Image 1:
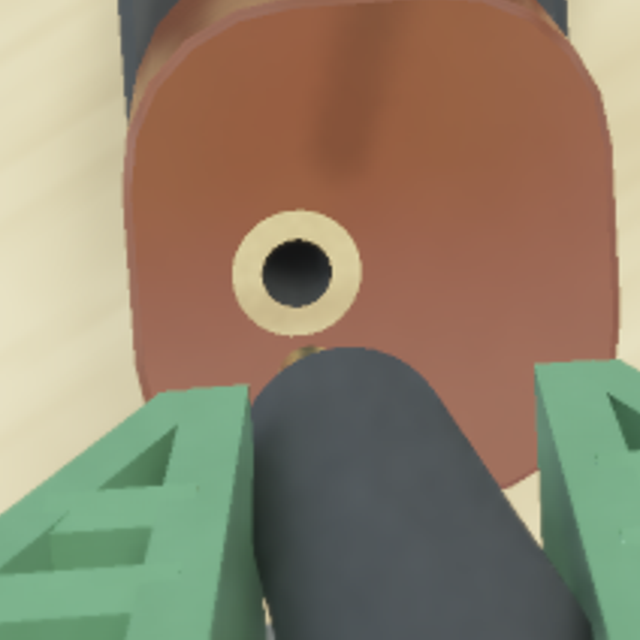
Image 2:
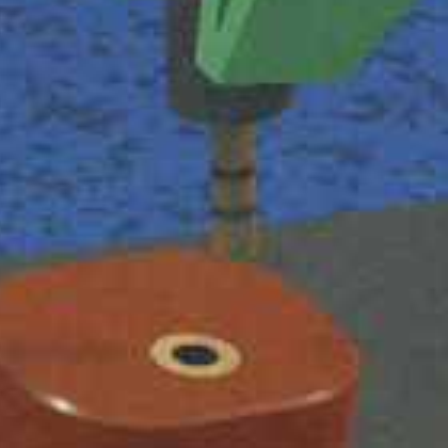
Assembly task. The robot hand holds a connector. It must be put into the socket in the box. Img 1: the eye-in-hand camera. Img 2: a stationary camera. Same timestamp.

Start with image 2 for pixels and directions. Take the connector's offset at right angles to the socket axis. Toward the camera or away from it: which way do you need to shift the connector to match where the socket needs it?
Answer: Toward
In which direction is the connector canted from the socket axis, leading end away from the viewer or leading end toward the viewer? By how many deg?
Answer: 0°
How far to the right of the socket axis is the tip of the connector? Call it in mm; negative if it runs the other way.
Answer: +2.2
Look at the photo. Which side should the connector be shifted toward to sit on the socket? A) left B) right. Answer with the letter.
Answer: A
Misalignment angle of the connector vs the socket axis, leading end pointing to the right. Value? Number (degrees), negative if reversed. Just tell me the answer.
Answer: +8
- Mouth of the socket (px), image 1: [296, 273]
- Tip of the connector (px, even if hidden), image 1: [309, 377]
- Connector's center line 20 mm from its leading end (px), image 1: [364, 501]
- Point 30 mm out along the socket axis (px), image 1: [326, 520]
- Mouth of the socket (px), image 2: [195, 355]
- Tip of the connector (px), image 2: [235, 258]
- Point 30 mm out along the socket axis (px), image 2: [239, 19]
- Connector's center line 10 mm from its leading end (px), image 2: [232, 145]
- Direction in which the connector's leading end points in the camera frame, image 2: [0.11, 0.86, 0.49]
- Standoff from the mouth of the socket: 8.5 mm
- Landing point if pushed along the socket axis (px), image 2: [222, 350]
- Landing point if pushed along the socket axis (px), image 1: [302, 318]
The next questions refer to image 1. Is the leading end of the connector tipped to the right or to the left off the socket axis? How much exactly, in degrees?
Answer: 5° left
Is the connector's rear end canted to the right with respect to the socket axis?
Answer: Yes
